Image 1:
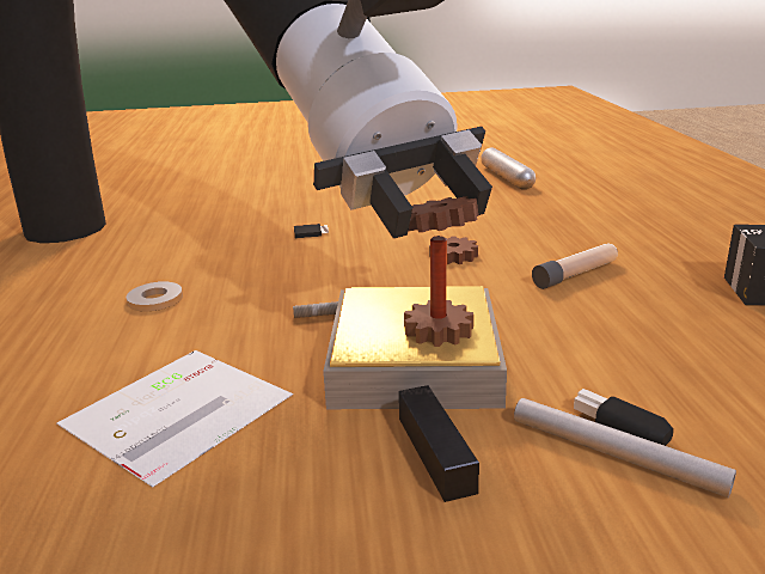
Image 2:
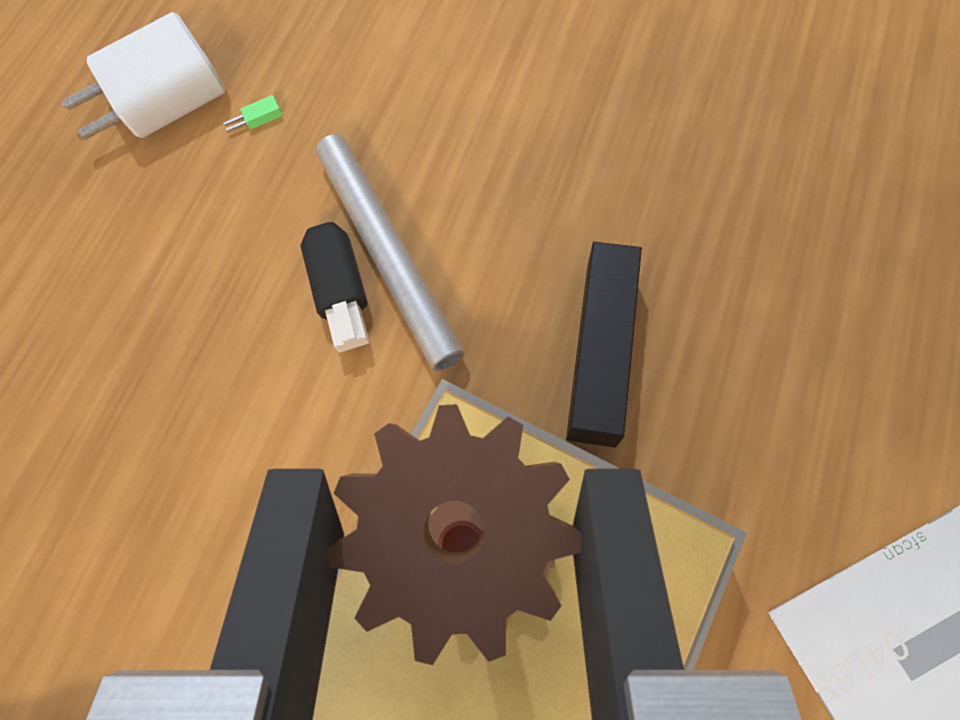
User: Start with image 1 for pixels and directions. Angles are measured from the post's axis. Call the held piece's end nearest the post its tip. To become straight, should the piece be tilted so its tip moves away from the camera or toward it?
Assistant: It should be tilted so its tip moves away from the camera.

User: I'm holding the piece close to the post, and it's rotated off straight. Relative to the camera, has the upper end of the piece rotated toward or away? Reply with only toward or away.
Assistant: away

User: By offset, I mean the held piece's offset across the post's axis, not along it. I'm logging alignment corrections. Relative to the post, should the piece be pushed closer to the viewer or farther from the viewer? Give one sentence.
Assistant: It should be pushed farther from the viewer.

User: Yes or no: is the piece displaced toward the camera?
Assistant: Yes

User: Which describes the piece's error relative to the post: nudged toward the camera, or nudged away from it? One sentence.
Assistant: It's nudged toward the camera.

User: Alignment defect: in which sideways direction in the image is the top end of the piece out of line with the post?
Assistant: Left

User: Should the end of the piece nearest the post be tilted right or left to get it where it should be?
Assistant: left

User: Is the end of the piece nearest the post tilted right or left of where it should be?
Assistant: right

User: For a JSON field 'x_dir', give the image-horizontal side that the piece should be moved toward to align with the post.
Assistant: left

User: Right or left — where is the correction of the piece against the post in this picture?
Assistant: Left

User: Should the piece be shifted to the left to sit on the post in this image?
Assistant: Yes
